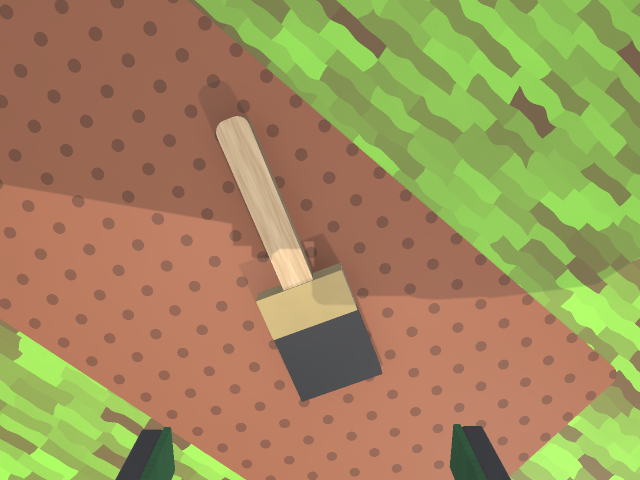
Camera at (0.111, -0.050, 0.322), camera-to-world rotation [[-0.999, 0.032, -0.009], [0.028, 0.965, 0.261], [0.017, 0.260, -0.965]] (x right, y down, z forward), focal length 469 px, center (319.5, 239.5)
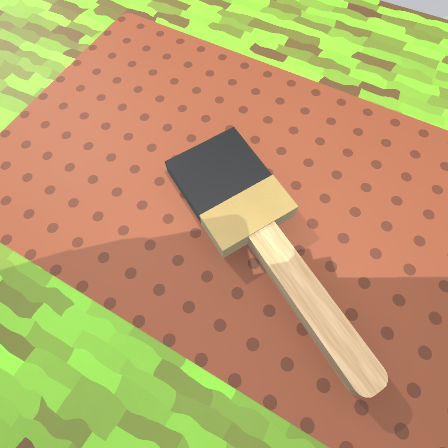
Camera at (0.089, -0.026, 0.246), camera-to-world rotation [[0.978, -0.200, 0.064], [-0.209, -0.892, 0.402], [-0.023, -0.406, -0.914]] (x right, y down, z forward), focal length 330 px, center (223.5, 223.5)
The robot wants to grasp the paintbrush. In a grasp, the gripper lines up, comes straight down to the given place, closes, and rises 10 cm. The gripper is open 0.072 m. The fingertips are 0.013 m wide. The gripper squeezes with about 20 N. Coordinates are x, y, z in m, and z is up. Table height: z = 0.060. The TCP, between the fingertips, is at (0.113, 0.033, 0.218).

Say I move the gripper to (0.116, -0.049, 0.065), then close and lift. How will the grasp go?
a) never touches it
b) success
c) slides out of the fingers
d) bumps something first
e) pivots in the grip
d

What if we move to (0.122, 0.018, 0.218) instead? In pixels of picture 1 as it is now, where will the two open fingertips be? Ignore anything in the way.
(133, 397) and (420, 394)

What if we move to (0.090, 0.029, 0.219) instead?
(261, 433) and (541, 430)

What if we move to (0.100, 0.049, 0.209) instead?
(236, 473) and (486, 470)

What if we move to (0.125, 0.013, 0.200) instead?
(142, 347) and (394, 345)
